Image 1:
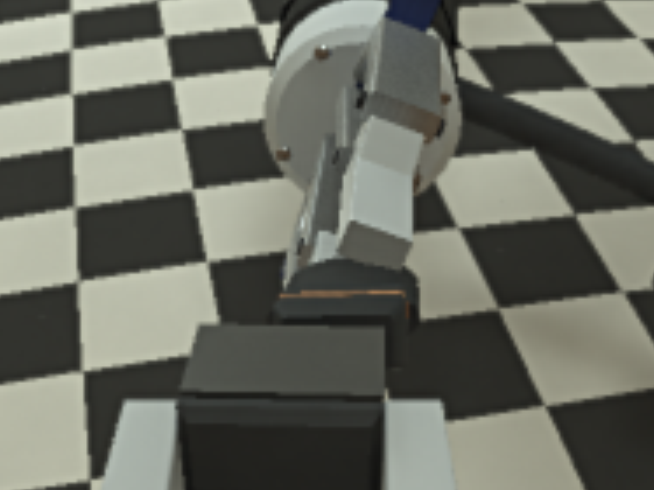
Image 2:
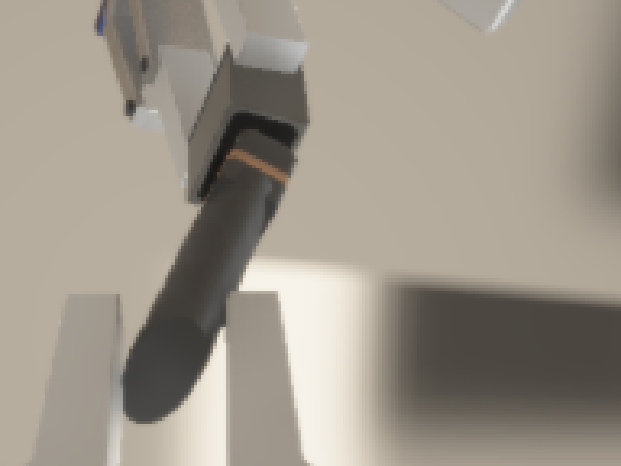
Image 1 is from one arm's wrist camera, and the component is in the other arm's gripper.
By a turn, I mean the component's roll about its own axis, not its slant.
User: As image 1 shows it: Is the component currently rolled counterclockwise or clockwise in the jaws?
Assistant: Counterclockwise
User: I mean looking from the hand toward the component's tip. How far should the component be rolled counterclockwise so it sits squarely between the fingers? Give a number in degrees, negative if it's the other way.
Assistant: 24.5
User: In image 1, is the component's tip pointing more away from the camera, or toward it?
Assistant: Toward
